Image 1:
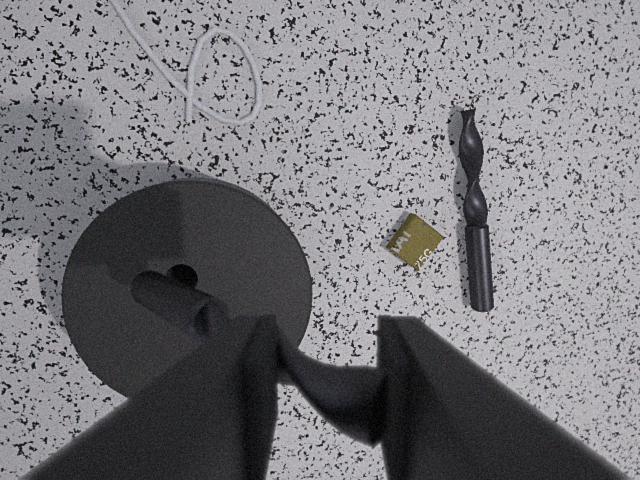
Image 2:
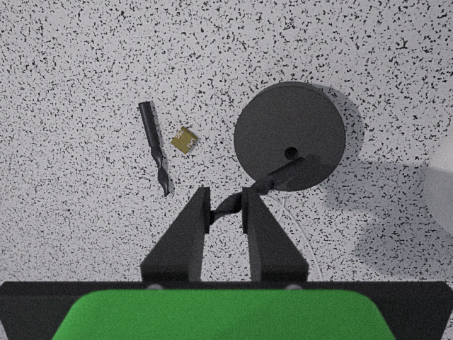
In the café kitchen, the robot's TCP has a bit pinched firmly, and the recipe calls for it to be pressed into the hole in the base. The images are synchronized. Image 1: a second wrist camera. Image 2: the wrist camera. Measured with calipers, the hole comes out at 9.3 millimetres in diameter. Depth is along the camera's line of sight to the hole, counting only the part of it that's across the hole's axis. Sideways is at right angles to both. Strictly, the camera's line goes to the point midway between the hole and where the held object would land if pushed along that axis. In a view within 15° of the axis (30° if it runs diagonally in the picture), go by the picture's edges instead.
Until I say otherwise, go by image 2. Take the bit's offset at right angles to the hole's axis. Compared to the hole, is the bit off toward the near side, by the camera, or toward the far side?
Toward the far side, 2.1 mm.

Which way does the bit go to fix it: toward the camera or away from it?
Toward the camera, 2.1 mm.

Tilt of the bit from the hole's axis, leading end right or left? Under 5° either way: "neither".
Right

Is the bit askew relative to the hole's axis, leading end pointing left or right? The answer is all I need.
Right

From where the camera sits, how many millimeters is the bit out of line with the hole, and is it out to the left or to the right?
6.9 mm, to the right

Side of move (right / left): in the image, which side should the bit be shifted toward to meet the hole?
Left
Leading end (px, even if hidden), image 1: [147, 287]
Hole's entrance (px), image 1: [181, 279]
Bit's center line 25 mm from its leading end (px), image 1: [188, 308]
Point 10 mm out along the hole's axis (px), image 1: [177, 289]
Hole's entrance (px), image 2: [291, 153]
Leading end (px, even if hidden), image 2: [302, 163]
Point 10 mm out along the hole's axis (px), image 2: [291, 158]
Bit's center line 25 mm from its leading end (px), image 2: [279, 176]
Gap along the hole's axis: 11.8 mm
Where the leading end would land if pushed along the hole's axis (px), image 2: [302, 156]
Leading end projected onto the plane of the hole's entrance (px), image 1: [155, 275]
